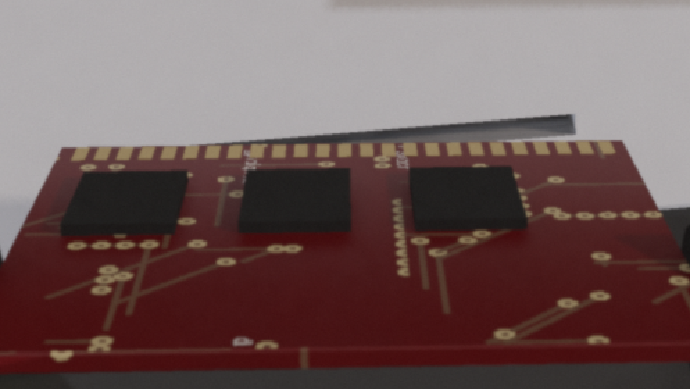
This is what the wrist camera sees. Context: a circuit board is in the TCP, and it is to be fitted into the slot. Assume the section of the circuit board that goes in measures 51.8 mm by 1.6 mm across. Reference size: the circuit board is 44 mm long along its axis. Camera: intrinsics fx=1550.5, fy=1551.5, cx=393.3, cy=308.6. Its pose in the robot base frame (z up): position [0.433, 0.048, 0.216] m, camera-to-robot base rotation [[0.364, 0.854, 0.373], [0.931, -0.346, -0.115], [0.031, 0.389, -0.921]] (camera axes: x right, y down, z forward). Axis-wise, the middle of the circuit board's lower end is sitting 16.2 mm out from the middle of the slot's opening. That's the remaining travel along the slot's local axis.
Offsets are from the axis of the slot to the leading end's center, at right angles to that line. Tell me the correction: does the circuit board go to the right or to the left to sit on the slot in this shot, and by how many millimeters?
To the left, 2.0 millimeters

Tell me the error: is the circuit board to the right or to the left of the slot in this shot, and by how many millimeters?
To the right, 2.0 millimeters

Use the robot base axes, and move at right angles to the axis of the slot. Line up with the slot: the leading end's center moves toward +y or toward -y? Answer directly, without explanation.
-y

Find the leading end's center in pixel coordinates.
(343, 151)

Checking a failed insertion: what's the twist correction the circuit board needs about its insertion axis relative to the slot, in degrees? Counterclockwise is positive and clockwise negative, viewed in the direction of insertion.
4.2°

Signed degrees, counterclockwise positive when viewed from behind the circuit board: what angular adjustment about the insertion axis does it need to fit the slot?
+4.2

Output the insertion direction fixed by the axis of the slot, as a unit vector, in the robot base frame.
[0.00, 0.00, -1.00]

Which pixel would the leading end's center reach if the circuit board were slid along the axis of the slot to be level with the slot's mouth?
(343, 104)

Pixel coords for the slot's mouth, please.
(323, 145)

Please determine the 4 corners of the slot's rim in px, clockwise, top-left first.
(68, 155), (575, 113), (576, 134), (72, 176)

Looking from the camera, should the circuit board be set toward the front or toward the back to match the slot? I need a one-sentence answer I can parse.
It should be set toward the back.

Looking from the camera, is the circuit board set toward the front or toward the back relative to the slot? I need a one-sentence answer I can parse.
It is set toward the front.

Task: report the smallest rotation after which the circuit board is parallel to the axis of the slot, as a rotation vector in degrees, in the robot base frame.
[0, -1, 0]

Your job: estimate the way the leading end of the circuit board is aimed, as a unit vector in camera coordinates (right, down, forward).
[-0.03, -0.41, 0.91]

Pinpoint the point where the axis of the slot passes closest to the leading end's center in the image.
(321, 195)

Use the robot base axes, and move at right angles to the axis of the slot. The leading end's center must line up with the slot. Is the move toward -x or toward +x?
+x

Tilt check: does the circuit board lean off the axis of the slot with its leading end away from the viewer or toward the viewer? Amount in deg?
1.4 deg toward

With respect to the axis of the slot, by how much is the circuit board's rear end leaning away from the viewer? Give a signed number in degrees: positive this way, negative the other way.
1.4

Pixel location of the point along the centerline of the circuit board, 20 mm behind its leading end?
(344, 229)

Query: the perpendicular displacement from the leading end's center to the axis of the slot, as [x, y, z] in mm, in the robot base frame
[3.2, -3.6, 0.0]
